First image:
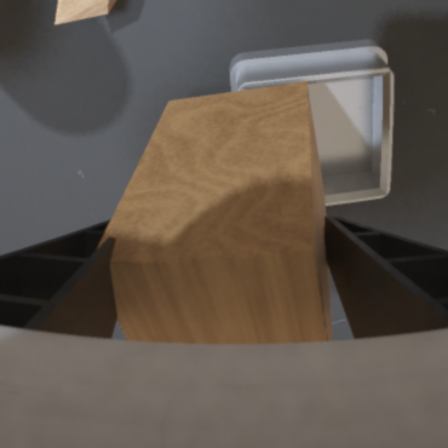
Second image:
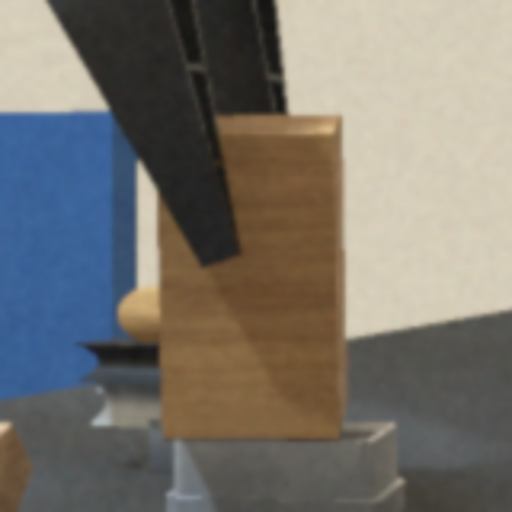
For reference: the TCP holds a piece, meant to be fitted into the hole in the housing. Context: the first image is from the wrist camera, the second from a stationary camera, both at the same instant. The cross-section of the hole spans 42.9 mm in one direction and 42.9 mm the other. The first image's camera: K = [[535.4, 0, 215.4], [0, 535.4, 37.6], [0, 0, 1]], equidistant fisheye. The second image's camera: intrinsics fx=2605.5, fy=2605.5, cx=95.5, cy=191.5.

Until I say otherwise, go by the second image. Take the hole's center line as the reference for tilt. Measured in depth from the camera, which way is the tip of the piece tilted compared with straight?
Away from the camera

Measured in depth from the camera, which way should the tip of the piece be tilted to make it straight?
Toward the camera

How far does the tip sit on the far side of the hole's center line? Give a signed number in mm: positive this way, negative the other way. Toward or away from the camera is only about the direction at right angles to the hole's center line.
-21.8

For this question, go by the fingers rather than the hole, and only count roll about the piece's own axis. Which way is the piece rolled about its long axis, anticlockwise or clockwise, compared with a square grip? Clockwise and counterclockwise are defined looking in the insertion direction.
Anticlockwise

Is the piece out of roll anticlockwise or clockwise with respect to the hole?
Anticlockwise

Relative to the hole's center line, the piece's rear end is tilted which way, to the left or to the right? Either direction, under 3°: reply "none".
none

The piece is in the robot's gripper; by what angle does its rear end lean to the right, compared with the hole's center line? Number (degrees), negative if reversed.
-1
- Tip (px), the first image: [249, 151]
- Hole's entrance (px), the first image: [319, 146]
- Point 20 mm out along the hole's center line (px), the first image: [331, 179]
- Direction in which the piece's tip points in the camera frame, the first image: [0.13, -0.32, 0.94]
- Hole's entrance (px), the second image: [287, 429]
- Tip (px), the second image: [257, 420]
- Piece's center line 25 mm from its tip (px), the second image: [255, 320]
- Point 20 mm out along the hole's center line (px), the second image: [287, 350]
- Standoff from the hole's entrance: 4.2 mm
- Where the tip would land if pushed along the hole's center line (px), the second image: [257, 437]
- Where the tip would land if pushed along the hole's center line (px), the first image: [249, 144]

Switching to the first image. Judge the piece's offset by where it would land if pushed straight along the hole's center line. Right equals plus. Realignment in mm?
22.1 mm
